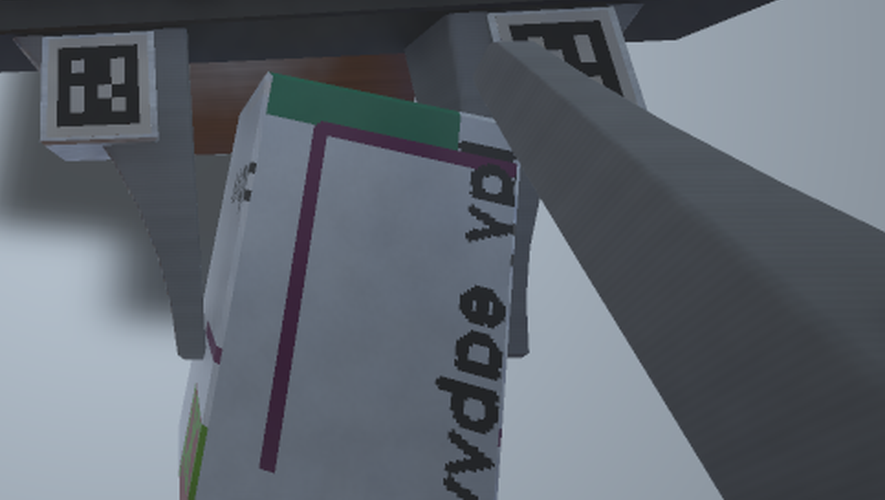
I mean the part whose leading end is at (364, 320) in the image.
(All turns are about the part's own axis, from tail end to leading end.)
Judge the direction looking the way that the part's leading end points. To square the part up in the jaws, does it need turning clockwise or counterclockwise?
Clockwise

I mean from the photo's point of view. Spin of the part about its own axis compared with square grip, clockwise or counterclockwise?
Clockwise

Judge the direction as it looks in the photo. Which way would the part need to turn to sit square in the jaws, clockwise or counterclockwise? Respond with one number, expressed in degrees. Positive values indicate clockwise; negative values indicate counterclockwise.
-15

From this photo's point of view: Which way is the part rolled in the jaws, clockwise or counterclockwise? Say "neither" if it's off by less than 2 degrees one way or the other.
Clockwise
